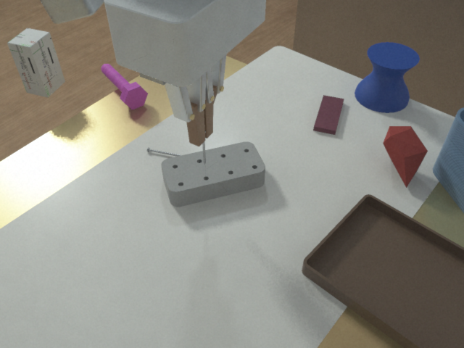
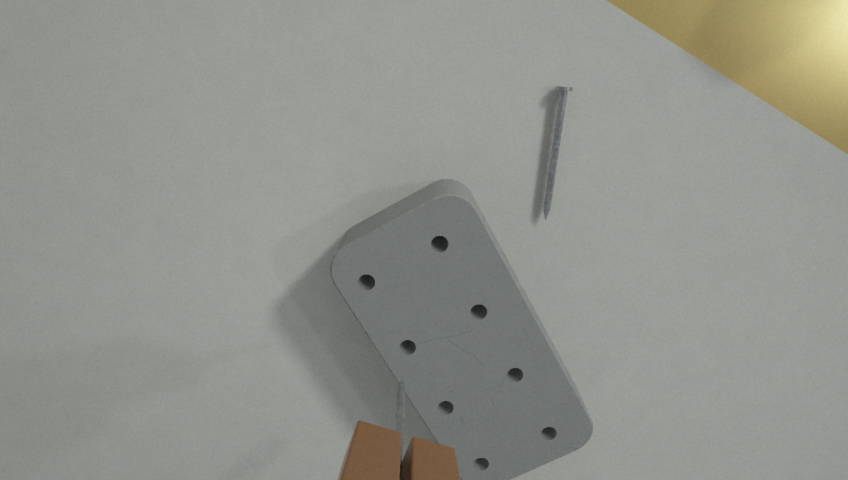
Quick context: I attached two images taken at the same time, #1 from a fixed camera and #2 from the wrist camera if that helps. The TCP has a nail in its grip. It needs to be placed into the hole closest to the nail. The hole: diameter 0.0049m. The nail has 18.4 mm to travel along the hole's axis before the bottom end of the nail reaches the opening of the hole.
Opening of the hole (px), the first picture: (206, 178)
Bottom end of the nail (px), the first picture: (204, 164)
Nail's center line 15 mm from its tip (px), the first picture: (204, 152)
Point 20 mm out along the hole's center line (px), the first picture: (205, 162)
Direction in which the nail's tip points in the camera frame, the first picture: [0.00, 0.70, 0.71]
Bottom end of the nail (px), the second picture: (401, 380)
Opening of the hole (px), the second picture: (407, 347)
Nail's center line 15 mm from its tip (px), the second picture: (399, 414)
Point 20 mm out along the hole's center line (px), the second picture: (405, 384)
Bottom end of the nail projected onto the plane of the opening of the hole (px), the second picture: (404, 347)
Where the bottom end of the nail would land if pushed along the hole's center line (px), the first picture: (205, 179)

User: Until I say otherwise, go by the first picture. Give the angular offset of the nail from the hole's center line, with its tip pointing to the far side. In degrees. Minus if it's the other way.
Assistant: 0

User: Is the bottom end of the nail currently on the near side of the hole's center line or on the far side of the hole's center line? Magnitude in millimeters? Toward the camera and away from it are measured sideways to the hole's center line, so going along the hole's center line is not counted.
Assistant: 0.9 mm to the near side

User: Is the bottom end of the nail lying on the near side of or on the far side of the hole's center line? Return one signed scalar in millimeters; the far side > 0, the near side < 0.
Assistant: -0.9

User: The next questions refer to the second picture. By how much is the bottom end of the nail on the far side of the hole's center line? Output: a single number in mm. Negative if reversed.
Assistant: 0.0
